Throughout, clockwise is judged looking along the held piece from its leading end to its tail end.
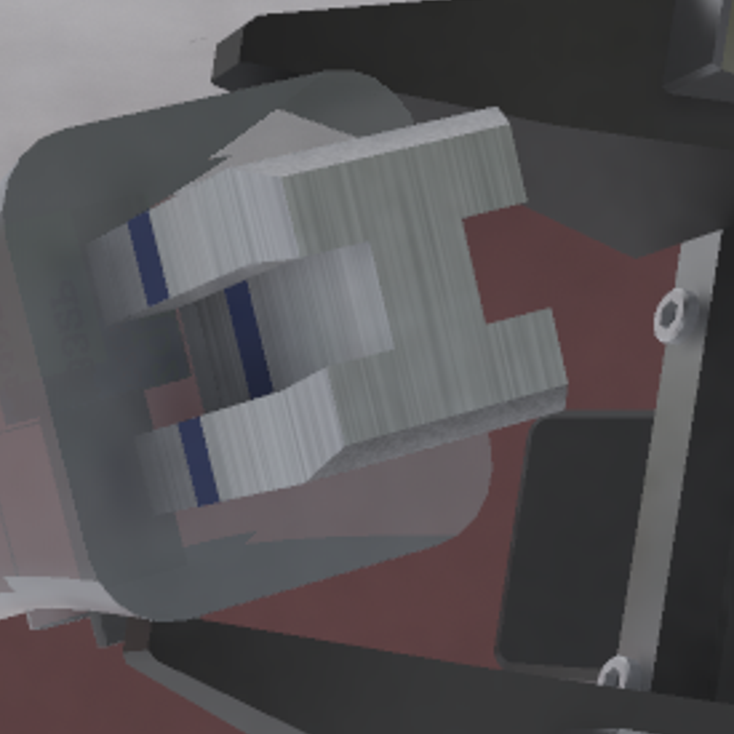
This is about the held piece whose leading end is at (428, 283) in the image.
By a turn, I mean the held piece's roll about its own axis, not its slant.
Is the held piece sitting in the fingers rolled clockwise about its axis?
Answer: no

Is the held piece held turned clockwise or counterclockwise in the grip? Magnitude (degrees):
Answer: 25 deg counterclockwise

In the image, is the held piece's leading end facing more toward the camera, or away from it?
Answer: toward
